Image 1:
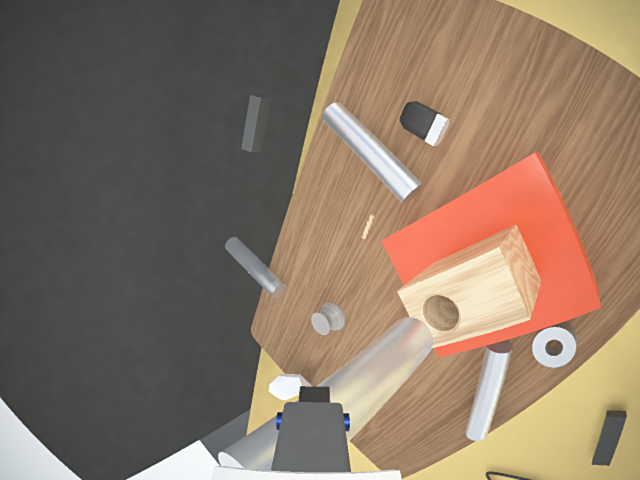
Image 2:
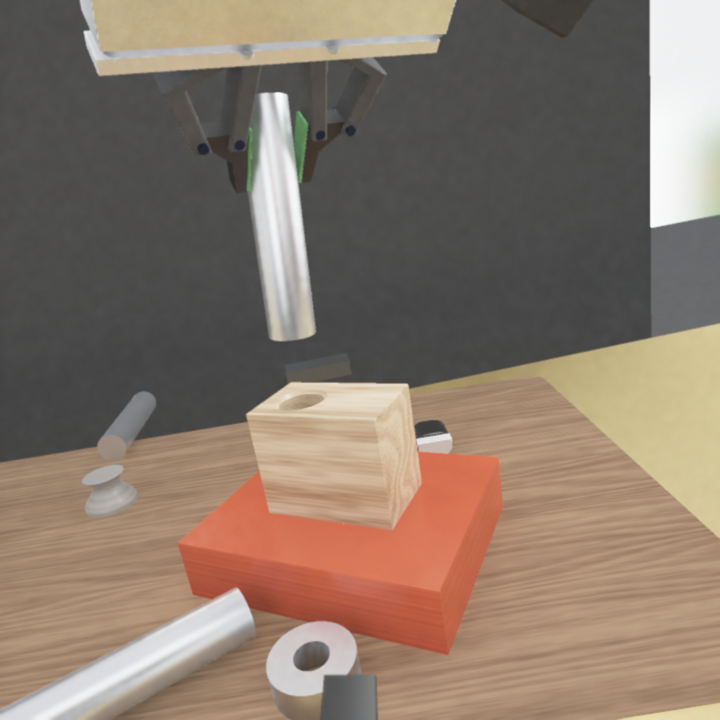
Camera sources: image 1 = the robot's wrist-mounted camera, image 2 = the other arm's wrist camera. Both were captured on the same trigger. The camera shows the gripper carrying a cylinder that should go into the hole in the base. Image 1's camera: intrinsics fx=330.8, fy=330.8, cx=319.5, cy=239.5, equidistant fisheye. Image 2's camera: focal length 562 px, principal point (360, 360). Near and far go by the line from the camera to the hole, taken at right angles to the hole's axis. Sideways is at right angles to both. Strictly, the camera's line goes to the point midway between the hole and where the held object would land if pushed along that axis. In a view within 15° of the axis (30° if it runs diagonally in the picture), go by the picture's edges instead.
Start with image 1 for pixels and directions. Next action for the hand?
Tilt the cylinder's tail end 4 degrees away from the viewer, pivoting on its tip. Shift the cylinder 2.2 mm to the right and 2.1 mm away from the viewer. Then push it straight in.
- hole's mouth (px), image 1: (439, 314)
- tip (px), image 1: (412, 338)
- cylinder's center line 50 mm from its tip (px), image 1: (357, 390)
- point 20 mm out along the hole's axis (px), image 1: (425, 330)
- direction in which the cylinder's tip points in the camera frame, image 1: [0.64, -0.20, 0.74]
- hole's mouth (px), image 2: (300, 399)
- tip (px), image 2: (292, 334)
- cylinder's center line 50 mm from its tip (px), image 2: (279, 233)
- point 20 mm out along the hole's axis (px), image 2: (293, 363)
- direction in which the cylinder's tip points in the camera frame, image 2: [0.09, 0.95, 0.31]
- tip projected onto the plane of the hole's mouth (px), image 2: (305, 397)
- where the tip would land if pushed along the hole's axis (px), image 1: (438, 310)

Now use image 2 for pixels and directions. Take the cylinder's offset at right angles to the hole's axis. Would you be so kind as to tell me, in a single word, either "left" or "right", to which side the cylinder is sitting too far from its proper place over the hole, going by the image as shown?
right

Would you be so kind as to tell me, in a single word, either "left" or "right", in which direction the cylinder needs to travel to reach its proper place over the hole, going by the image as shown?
left

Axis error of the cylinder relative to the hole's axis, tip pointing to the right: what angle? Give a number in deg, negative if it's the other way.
-4

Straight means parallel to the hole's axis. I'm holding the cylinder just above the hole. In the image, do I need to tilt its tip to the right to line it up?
Yes
